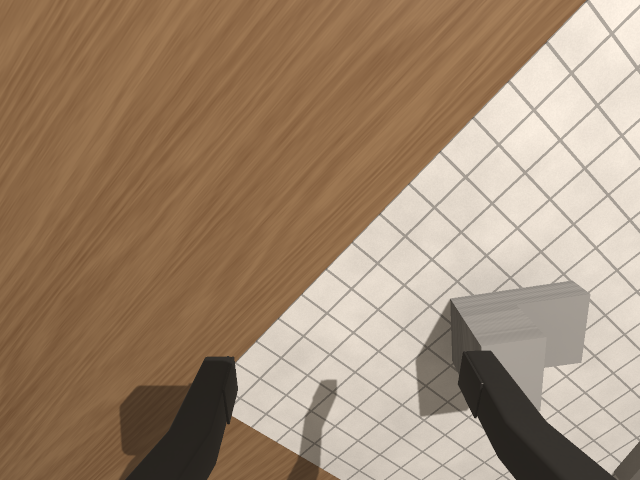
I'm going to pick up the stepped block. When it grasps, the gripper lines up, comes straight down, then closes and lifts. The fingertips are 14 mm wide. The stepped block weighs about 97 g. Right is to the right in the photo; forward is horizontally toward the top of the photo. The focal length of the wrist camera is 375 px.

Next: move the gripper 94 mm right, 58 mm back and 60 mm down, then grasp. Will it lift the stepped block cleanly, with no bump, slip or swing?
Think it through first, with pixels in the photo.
Open fingertips: (442, 377) and (577, 374)
Their height above the table: 43 mm
Way in: clear.
The fingers overlap it by 4 mm from their tips.
Width at the pads: 34 mm
Once gripped, the pads press on it about 10° from head-on.
Weight: about 97 g
Center of mass: (508, 343), 12 mm horizontally from the middle of where it's gripped
The pads can hold that.
Answer: Yes.

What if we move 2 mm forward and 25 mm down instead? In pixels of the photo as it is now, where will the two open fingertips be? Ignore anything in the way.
(248, 324) and (437, 320)
